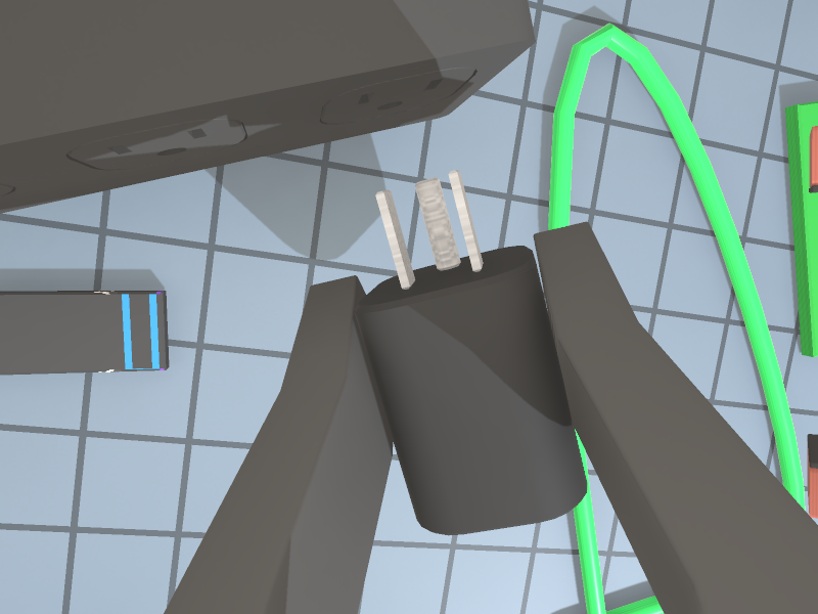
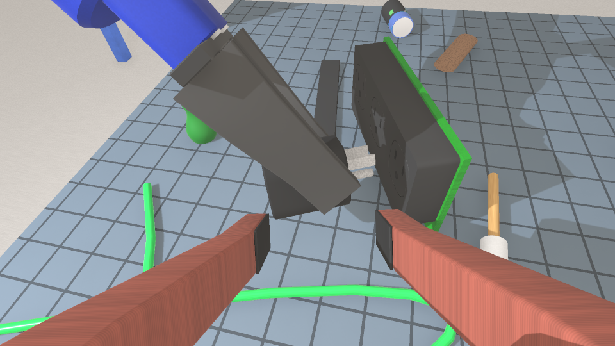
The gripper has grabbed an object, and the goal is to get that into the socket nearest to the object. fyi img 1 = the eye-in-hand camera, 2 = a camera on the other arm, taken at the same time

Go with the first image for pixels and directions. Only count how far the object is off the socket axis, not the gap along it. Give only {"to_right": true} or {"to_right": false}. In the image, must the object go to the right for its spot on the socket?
{"to_right": false}
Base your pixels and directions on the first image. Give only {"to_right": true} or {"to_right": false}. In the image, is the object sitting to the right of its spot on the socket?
{"to_right": true}
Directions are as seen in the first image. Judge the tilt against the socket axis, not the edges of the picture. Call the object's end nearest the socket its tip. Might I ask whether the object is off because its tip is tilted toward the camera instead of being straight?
Yes
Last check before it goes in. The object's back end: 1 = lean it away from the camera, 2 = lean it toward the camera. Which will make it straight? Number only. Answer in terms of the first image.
2
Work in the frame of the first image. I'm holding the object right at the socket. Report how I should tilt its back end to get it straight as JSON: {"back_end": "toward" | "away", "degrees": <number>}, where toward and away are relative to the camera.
{"back_end": "toward", "degrees": 2}
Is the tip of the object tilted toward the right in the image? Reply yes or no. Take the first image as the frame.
no
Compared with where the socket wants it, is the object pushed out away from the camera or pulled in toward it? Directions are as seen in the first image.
Pulled in
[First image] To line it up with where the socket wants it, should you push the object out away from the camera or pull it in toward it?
Push out
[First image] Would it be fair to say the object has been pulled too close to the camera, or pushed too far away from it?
pulled
